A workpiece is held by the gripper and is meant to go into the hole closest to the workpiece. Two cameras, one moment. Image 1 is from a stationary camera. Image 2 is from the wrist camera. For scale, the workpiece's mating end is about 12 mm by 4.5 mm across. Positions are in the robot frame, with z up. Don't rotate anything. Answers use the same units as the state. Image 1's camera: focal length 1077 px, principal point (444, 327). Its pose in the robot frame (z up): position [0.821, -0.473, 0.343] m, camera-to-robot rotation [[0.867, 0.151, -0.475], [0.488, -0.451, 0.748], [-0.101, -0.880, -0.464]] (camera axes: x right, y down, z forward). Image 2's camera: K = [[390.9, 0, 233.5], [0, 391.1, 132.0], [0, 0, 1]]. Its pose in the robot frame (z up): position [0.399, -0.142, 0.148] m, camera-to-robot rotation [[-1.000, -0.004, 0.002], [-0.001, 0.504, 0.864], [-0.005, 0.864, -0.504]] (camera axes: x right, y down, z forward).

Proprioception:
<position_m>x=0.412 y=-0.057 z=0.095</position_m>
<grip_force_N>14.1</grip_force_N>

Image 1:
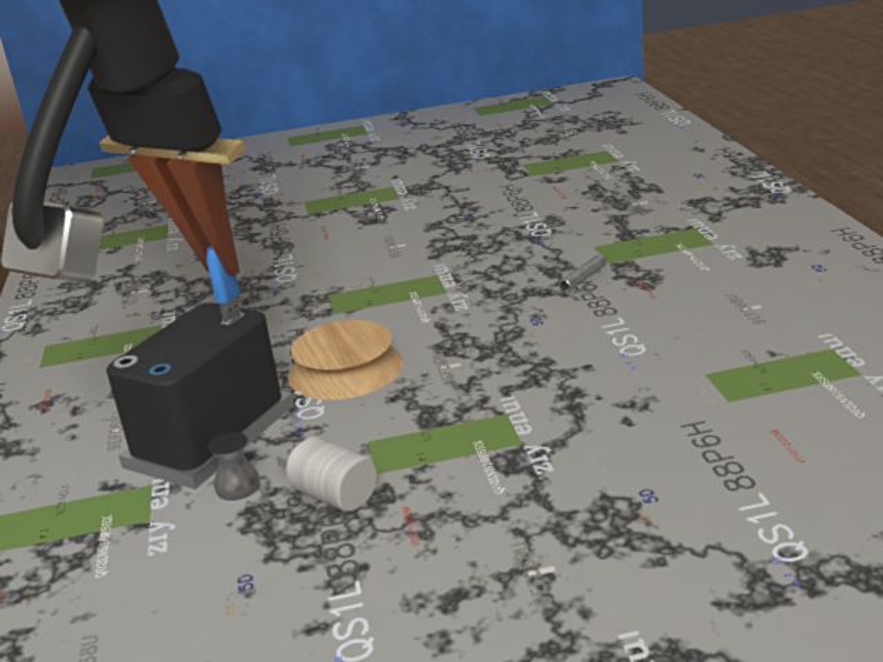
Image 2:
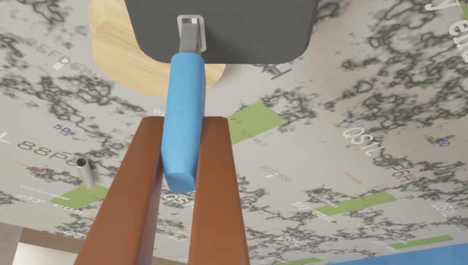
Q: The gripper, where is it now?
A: x=0.412 y=-0.057 z=0.095

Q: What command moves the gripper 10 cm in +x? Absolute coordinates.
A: x=0.512 y=-0.057 z=0.095
